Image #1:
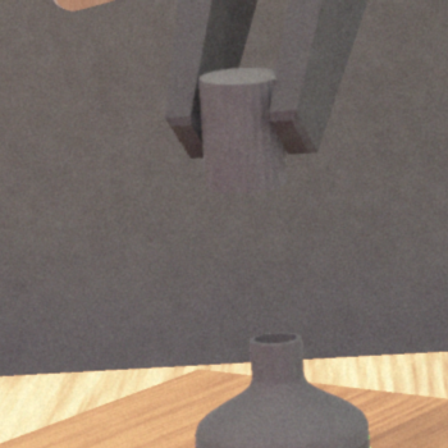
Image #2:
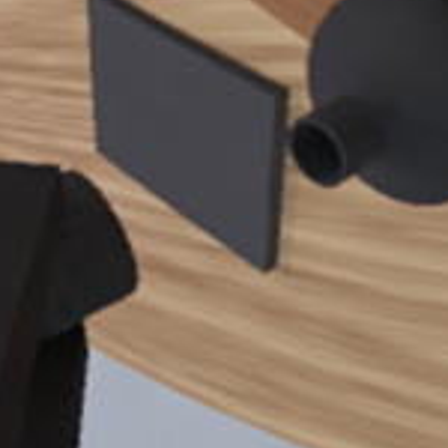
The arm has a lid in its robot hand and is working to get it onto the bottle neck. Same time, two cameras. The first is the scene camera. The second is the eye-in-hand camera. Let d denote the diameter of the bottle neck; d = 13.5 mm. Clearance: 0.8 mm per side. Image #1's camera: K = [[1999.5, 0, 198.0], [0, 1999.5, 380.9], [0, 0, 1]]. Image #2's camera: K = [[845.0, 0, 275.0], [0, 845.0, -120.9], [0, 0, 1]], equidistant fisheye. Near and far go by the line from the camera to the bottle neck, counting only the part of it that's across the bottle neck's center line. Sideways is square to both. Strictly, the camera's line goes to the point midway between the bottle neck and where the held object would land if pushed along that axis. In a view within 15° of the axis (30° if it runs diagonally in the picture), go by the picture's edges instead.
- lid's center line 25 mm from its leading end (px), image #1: [240, 82]
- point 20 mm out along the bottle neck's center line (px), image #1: [270, 260]
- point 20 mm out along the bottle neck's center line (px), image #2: [230, 205]

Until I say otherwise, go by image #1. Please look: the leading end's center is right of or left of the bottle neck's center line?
left
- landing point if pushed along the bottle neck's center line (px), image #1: [257, 343]

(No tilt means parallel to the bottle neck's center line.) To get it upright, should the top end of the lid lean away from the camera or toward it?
away

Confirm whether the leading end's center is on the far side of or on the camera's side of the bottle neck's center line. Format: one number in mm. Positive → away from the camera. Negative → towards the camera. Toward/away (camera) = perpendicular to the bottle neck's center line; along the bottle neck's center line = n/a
-4.0

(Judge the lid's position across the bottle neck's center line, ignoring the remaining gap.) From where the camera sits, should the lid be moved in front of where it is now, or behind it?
behind
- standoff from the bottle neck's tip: 40.5 mm
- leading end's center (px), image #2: [99, 232]
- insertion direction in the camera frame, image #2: [0.69, -0.19, 0.70]
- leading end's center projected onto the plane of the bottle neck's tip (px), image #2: [292, 128]
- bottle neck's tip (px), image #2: [316, 153]
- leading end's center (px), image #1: [246, 183]
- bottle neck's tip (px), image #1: [275, 338]

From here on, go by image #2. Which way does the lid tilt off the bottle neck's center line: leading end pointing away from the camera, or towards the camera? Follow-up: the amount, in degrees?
towards, 5°
